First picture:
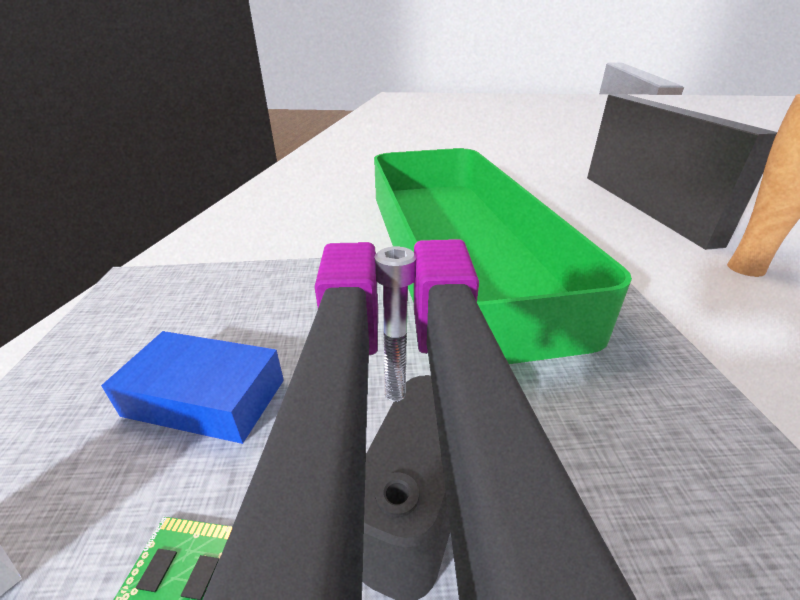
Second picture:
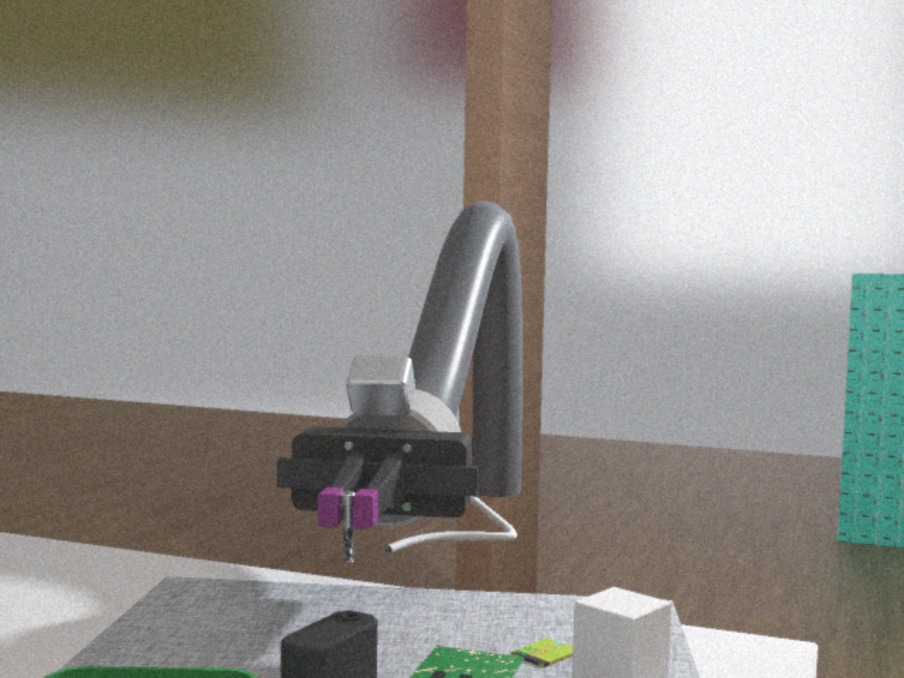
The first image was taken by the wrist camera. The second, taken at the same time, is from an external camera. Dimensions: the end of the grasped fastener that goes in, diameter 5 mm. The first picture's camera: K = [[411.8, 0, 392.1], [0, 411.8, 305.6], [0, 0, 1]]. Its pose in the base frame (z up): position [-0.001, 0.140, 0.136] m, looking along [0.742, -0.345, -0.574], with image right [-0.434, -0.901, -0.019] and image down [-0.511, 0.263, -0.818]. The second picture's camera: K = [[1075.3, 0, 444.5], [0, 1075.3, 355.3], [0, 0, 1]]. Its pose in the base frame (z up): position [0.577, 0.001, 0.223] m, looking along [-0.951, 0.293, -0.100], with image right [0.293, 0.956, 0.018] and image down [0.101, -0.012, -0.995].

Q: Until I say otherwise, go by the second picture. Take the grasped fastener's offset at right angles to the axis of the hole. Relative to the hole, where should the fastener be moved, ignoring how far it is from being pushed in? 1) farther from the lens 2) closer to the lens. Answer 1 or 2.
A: 1

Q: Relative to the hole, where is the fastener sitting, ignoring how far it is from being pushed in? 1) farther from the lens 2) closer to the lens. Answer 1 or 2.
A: 2

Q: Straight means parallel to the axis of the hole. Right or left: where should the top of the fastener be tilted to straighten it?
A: right

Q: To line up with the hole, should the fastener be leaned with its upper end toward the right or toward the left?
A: Its upper end should be leaned toward the right.

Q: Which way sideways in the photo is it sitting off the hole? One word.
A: left

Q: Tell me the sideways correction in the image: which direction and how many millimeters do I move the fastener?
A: Right, 1 mm

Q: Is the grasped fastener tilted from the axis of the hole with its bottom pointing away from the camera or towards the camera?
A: Away

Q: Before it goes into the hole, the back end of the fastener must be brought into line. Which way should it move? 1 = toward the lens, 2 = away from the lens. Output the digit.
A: 2
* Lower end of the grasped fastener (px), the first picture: [395, 394]
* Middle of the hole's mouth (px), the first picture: [397, 492]
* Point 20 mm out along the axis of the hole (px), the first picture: [396, 443]
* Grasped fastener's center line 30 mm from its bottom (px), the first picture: [395, 279]
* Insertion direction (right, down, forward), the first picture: [0.02, 0.82, 0.57]
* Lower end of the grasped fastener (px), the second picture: [348, 560]
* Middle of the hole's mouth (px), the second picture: [351, 614]
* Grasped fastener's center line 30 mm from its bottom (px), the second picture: [347, 503]
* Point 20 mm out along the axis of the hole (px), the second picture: [351, 576]
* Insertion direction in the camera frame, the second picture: [-0.02, 0.99, 0.10]
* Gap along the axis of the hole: 30 mm
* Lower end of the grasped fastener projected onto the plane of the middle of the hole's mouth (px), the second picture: [348, 618]
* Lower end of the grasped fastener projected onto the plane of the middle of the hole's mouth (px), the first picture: [396, 471]
